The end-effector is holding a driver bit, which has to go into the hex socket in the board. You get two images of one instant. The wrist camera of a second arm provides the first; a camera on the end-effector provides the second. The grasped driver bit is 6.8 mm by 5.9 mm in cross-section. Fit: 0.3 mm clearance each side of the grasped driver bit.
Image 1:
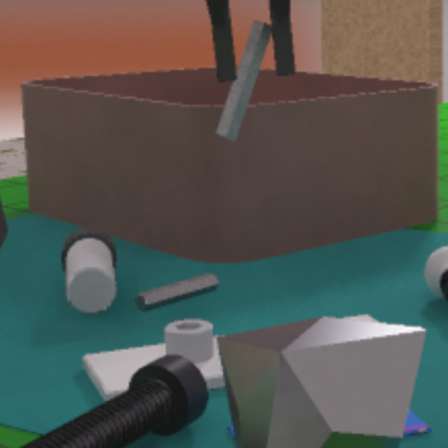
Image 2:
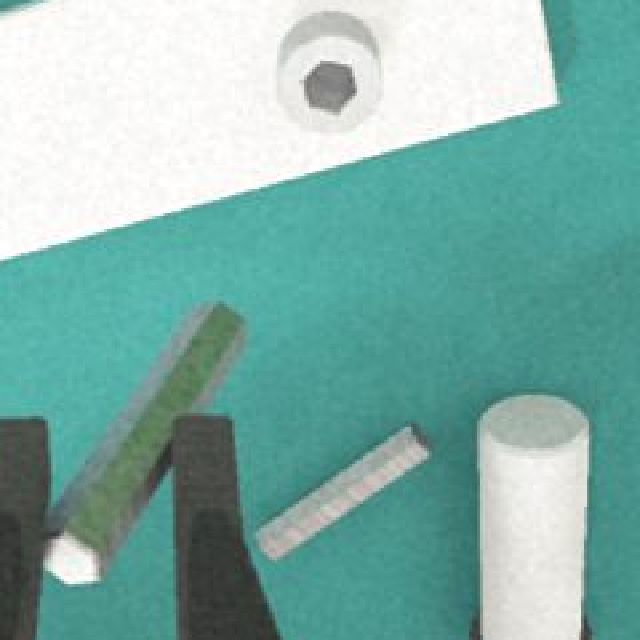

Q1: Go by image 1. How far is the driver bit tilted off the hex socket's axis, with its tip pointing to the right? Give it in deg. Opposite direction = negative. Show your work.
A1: Tip at [225, 137]
30 mm back along its center line: [258, 38]
If it were straight, that would be at [221, 32]
The difference has a component of 37.2 px to the right
At about 3.54 px/mm, that's 37.2 / 3.54 = 10.5 mm
Its rear end leans asin(10.5 / 30) = 20° that way, so its tip points to the left
Final answer: -20
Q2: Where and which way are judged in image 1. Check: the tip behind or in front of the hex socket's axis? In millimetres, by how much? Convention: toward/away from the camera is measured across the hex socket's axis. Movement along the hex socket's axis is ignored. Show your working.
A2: Image 1: tip at [225, 137], hex socket at [188, 326]
Image 2: tip at [220, 324], hex socket at [329, 87]
Let g be the gap along the axis, d the offset away from image 1's camera, and s the offset to the right in image 1
s ≈ 12.5 mm
In image 1 it looks 52.9 mm out along the axis: 0.96 g + 0.3 d - 0.01 s = 52.9
In image 2 it looks 21.7 mm out along the axis: 0.37 g + 0.93 d - 0.1 s = 21.7
Solving: g = 54.3 mm, d = 3.1 mm
Final answer: 3.1 mm behind
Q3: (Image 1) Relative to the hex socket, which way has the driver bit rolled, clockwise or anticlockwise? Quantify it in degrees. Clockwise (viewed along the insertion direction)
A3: 18° clockwise
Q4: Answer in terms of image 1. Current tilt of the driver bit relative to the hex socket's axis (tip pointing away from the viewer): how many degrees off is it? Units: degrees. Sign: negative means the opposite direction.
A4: -7
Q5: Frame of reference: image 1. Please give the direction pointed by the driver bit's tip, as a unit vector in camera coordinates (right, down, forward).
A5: [-0.32, 0.95, 0.02]
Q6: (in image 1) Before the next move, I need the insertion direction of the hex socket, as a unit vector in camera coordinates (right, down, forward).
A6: [0.01, 0.98, 0.19]
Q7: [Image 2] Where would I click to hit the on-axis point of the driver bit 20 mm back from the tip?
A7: [137, 451]
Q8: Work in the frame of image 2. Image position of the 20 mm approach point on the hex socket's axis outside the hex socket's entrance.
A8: [335, 150]
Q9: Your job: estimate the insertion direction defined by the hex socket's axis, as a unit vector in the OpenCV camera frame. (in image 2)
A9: [0.09, -0.59, 0.80]
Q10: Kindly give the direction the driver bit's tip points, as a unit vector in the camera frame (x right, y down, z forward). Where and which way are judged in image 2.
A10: [0.43, -0.64, 0.64]
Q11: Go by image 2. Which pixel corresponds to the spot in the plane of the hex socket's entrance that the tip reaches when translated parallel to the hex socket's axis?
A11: [234, 113]
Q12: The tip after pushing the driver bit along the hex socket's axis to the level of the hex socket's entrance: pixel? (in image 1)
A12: [231, 320]
